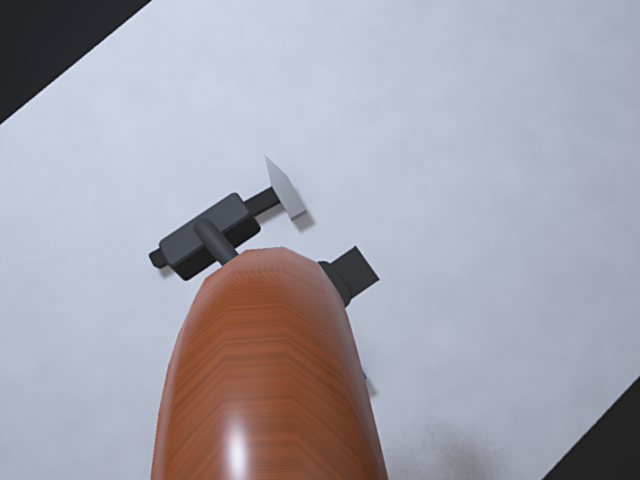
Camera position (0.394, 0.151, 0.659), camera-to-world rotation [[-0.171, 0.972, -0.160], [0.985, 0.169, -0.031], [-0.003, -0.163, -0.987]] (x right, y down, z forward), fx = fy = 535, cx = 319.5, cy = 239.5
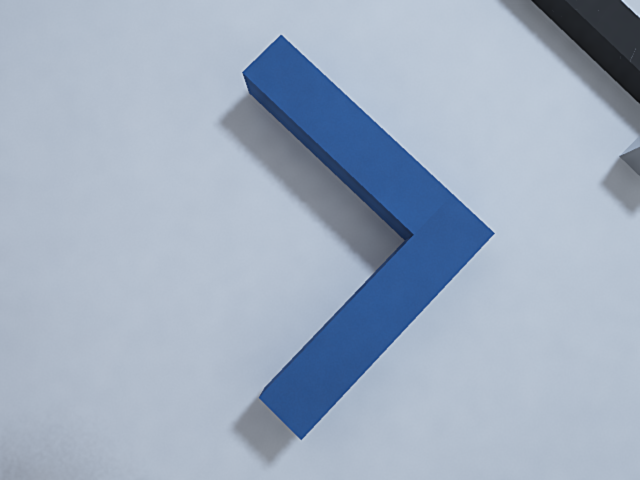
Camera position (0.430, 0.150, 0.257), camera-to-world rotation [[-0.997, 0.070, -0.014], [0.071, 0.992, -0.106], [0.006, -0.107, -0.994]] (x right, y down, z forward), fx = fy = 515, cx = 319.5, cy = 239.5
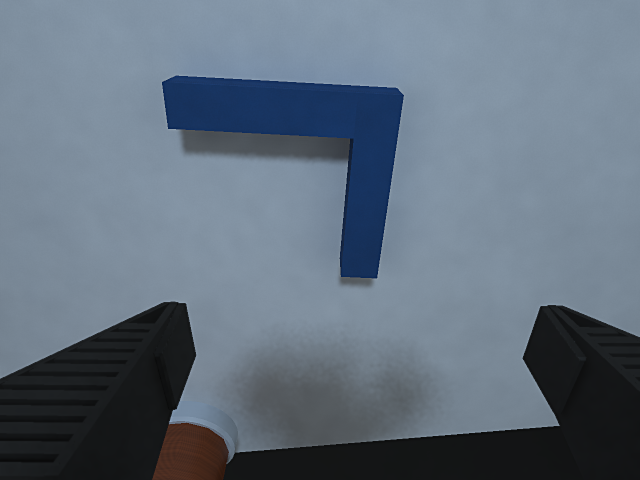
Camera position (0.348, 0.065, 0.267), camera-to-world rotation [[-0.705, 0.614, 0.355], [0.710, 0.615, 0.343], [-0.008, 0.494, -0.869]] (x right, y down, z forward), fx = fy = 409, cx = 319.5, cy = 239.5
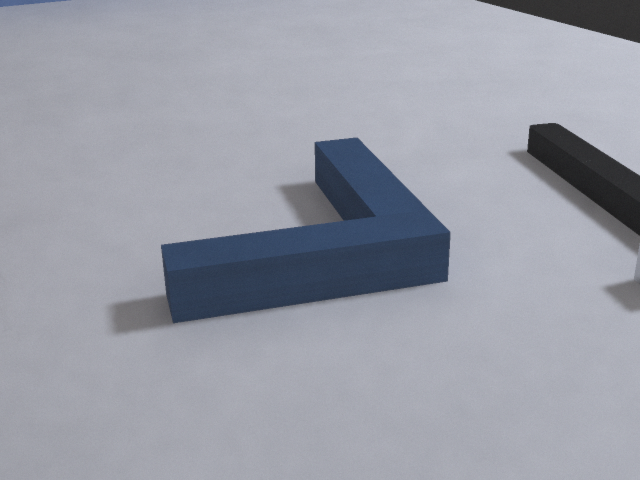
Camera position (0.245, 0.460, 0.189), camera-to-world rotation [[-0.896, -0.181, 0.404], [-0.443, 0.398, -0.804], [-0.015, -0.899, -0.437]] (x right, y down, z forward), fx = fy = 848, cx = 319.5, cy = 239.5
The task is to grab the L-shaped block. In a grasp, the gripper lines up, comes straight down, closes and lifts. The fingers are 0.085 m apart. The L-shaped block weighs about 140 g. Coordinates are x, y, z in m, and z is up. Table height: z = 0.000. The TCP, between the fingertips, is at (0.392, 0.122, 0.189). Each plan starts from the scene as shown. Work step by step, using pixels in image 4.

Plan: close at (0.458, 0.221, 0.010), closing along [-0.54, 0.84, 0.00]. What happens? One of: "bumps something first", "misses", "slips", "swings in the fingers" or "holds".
Open fingertips: (133, 259) and (113, 361)
Their height above the table: 0.010 m
Way in: clear.
Between the pads: nothing. They close 0.006 m to the side of it.
Answer: misses

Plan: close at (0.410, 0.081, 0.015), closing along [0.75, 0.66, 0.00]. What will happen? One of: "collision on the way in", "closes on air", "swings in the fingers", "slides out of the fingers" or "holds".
Open fingertips: (285, 203) and (439, 184)
Their height above the table: 0.015 m
Way in: clear.
The fingers overlap it by 0.010 m from their tips.
Width at the pads: 0.025 m
Once gripped, the pads press on it head-on.
Weight: about 140 g
Center of mass: (337, 228), 0.042 m horizontally from the middle of where it's gripped
The pads can hold that.
Answer: holds

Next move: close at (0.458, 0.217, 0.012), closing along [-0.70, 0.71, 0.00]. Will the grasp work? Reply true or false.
Open fingertips: (118, 252) and (143, 346)
Their height above the table: 0.012 m
Way in: clear.
Between the pads: nothing. They close 0.007 m to the side of it.
Answer: false

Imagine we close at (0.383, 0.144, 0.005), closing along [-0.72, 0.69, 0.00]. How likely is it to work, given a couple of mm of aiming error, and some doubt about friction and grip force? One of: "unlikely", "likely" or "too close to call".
Open fingertips: (329, 233) and (401, 314)
Their height above the table: 0.005 m
Way in: clear.
The fingers overlap it by 0.020 m from their tips.
Width at the pads: 0.026 m
Once gripped, the pads press on it head-on.
Weight: about 140 g
Center of mass: (337, 228), 0.031 m horizontally from the middle of where it's gripped
The pads can hold that.
Answer: likely

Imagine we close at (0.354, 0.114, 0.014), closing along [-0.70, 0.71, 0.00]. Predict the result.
Open fingertips: (408, 205) and (488, 280)
Their height above the table: 0.014 m
Way in: a finger hits the L-shaped block at (404, 186).
Answer: A finger hits the L-shaped block on the way in.

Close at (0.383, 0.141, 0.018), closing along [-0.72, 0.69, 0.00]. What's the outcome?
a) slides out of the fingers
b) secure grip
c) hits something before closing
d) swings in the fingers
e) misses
Open fingertips: (331, 207) and (403, 284)
Their height above the table: 0.018 m
Way in: clear.
The fingers overlap it by 0.007 m from their tips.
Width at the pads: 0.026 m
Once gripped, the pads press on it head-on.
Weight: about 140 g
Center of mass: (337, 228), 0.032 m horizontally from the middle of where it's gripped
The pads can hold that.
Answer: b

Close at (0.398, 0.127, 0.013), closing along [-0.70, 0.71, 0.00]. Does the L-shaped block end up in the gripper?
Open fingertips: (321, 202) and (382, 275)
Their height above the table: 0.013 m
Way in: clear.
The fingers overlap it by 0.013 m from their tips.
Width at the pads: 0.049 m
Once gripped, the pads press on it head-on.
Weight: about 140 g
Center of mass: (337, 228), 0.032 m horizontally from the middle of where it's gripped
The pads can hold that.
Answer: Yes.

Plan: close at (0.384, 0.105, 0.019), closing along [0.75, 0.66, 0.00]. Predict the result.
Open fingertips: (308, 221) and (472, 200)
Their height above the table: 0.019 m
Way in: clear.
The fingers overlap it by 0.006 m from their tips.
Width at the pads: 0.025 m
Once gripped, the pads press on it head-on.
Weight: about 140 g
Center of mass: (337, 228), 0.027 m horizontally from the middle of where it's gripped
The pads can hold that.
Answer: It's held firmly, and lifts cleanly.
